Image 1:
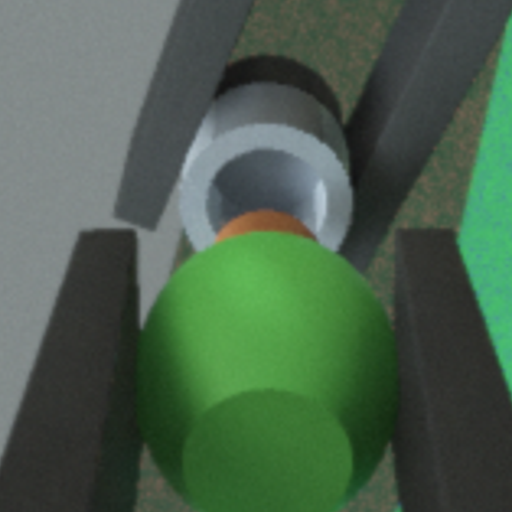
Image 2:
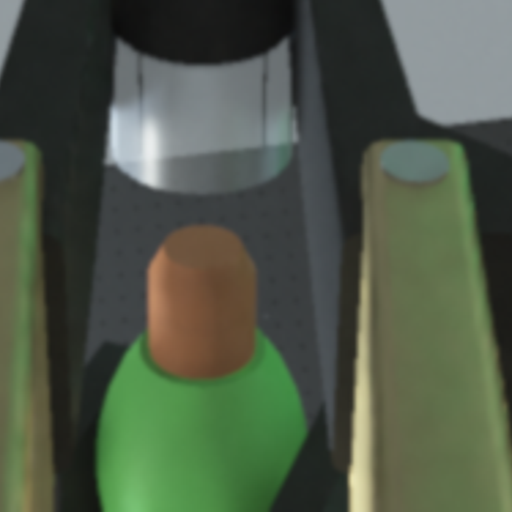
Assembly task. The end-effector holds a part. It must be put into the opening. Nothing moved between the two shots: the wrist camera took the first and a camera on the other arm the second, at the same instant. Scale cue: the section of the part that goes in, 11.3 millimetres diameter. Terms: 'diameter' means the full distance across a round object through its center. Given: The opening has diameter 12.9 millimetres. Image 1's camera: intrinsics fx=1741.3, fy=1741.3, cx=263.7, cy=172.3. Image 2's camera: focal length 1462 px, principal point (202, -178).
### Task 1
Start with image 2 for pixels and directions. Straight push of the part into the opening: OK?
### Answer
Yes. It's lined up and straight, so slide it straight in.
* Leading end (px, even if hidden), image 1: (266, 250)
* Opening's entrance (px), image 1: (266, 204)
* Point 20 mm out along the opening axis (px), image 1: (266, 287)
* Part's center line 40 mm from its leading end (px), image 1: (267, 462)
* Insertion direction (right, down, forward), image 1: [0.00, -0.38, 0.93]
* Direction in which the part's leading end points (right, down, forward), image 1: [0.00, -0.38, 0.93]
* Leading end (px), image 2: (202, 246)
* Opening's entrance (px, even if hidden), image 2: (202, 147)
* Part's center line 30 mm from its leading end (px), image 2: (202, 487)
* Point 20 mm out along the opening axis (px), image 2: (202, 317)
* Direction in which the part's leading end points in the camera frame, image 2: [0.00, -0.96, -0.27]
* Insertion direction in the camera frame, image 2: [0.00, -0.96, -0.27]
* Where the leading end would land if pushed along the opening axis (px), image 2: (202, 147)
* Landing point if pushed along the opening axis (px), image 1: (266, 204)
